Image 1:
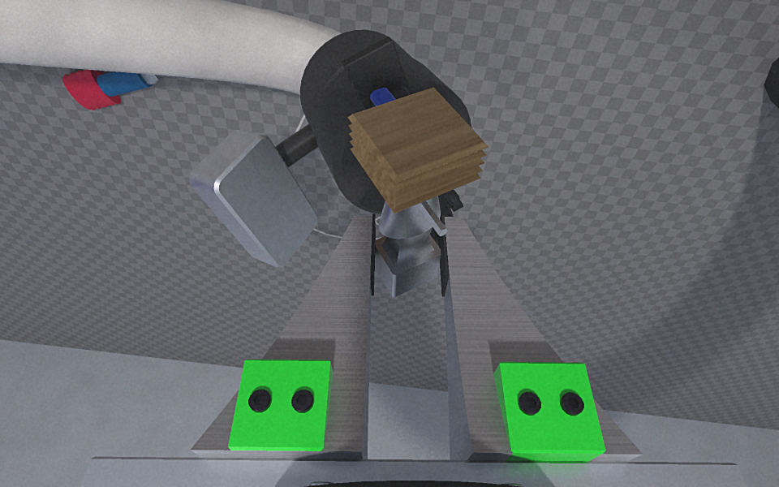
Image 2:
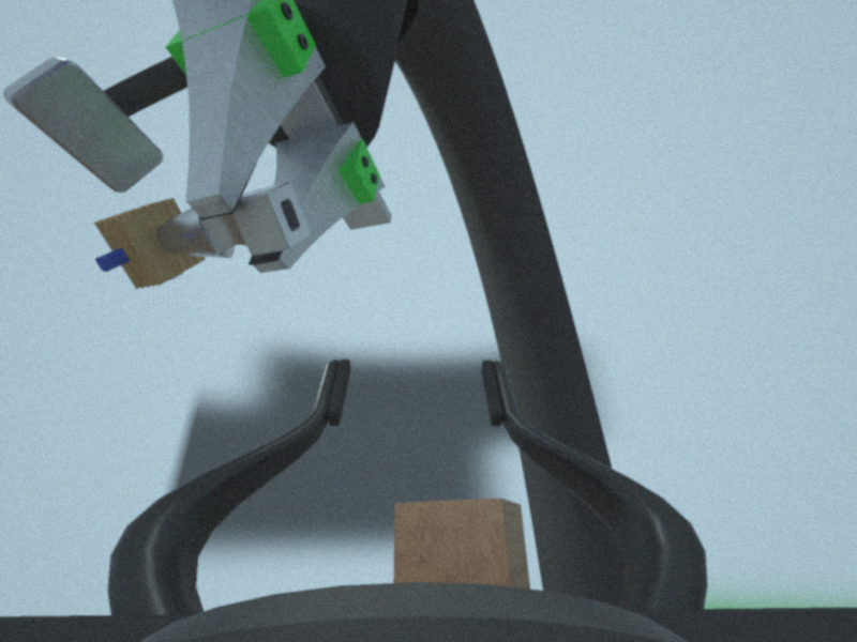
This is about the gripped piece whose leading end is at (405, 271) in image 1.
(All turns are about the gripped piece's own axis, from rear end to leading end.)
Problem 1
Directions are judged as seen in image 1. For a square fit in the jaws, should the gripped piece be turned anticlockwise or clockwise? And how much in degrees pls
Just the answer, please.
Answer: 28° clockwise
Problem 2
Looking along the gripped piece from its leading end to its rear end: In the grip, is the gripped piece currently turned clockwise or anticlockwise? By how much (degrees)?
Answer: 28° clockwise
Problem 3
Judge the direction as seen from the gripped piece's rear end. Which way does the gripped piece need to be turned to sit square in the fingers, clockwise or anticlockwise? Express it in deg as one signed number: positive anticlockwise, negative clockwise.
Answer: -28
